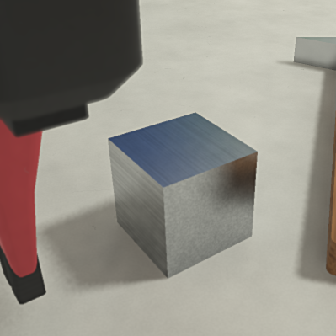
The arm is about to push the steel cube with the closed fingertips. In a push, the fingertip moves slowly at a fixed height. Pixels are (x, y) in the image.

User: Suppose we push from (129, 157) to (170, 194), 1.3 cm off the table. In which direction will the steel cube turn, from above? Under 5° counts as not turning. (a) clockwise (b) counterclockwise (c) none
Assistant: c
